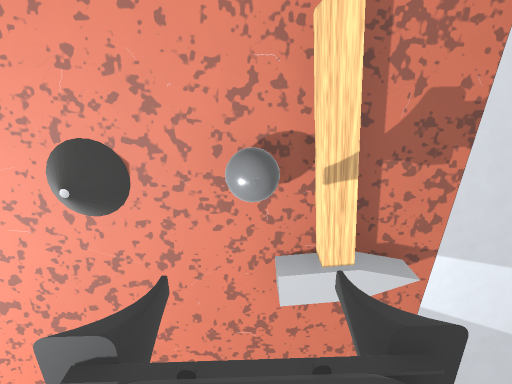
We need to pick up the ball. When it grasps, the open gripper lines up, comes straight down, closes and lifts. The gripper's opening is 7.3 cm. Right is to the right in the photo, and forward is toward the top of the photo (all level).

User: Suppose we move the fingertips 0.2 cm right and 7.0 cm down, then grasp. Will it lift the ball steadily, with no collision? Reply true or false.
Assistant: false

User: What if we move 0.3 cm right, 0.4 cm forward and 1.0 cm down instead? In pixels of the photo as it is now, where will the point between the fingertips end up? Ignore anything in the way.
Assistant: (259, 261)

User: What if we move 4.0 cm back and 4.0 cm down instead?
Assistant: (251, 296)

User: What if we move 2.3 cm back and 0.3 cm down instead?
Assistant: (252, 319)

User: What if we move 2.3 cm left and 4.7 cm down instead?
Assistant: (212, 231)

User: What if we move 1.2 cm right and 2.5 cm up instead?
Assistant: (287, 326)

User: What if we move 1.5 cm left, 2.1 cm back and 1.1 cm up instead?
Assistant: (217, 341)

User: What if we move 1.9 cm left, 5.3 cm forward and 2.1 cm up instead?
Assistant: (191, 181)

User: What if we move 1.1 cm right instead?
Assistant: (278, 281)
